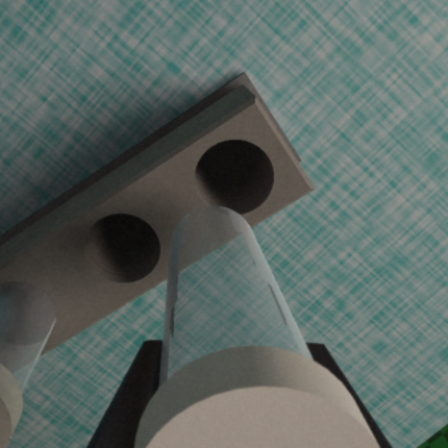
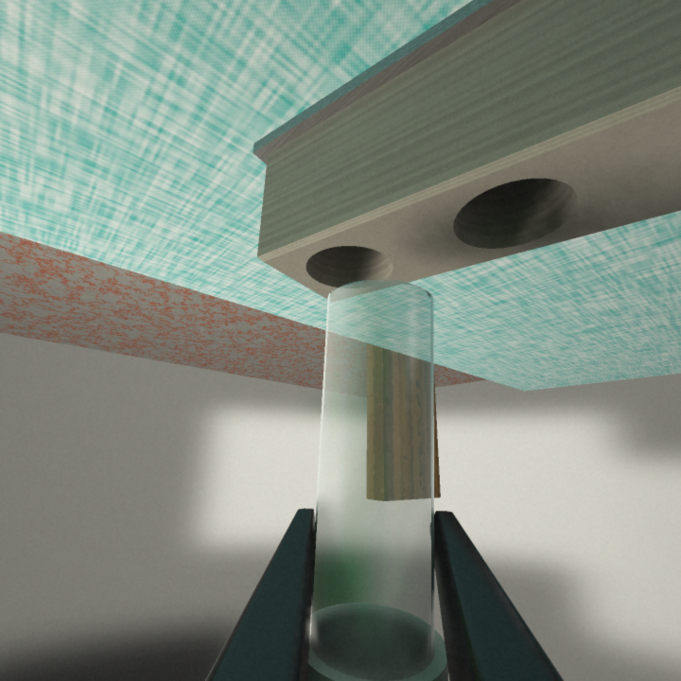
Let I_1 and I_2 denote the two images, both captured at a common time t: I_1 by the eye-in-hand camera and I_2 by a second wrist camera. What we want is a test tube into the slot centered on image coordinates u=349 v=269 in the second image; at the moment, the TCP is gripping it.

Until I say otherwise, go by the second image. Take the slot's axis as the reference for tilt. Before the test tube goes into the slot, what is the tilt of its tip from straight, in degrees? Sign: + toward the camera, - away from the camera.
+5.6°
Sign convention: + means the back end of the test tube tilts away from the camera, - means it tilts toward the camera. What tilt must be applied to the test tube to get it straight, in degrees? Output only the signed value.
-5.6
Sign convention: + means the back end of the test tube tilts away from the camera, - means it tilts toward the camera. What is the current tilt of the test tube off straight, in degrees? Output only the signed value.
+5.6
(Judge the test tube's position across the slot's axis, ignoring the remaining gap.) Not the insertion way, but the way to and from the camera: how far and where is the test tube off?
17 mm too close to the camera
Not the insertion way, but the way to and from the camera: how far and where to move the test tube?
17 mm farther from the camera
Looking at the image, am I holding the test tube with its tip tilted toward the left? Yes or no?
No
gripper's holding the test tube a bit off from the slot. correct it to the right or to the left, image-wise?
to the left
